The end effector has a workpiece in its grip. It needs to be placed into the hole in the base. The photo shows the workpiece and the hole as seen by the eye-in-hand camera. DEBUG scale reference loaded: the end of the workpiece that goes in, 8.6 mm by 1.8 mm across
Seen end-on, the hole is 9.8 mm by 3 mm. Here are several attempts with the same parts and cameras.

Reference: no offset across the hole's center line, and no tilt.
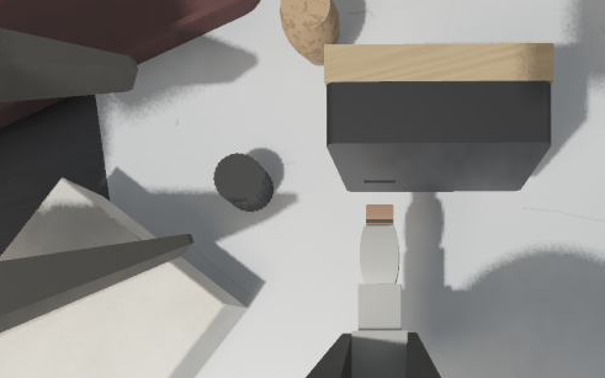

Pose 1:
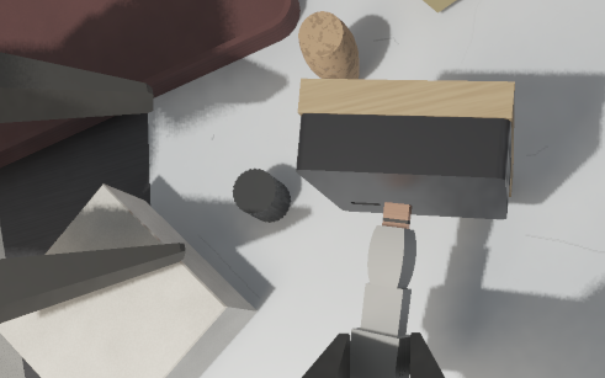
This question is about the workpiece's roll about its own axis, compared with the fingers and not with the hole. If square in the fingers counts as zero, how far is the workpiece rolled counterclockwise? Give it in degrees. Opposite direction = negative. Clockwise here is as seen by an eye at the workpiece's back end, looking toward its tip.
27
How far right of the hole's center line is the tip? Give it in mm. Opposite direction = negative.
10
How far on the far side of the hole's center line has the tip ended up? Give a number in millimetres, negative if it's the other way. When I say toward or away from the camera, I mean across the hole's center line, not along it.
-19
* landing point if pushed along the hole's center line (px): [399, 193]

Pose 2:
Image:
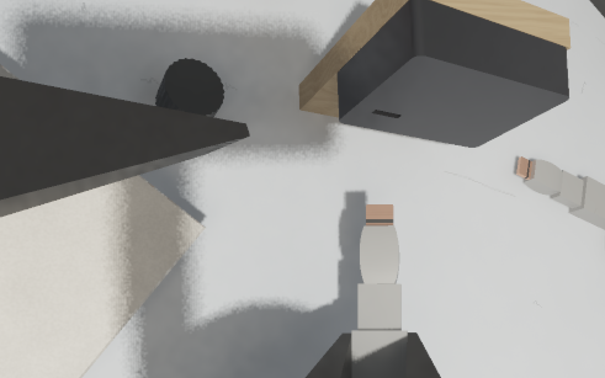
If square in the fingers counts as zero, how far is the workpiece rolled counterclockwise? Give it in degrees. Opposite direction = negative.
0
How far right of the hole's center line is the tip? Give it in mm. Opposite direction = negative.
-4
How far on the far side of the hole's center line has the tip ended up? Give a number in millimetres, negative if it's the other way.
-2
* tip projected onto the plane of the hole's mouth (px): [375, 112]

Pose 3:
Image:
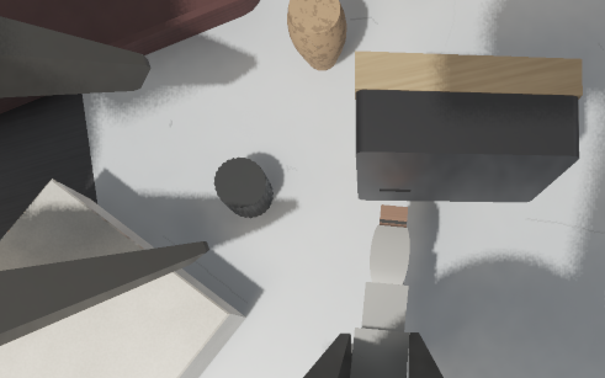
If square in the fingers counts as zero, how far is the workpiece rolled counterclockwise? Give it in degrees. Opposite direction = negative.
-2
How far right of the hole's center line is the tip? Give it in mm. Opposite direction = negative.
0
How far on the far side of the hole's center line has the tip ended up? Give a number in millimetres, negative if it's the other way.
3
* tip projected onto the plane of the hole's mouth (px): [394, 193]

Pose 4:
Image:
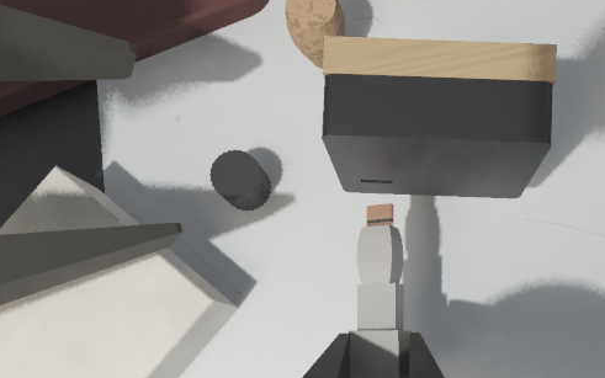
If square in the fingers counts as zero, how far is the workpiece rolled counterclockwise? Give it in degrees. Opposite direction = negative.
23
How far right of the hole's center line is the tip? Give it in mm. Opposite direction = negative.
1
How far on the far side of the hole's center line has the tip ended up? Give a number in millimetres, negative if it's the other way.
3
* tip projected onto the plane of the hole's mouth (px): [381, 184]
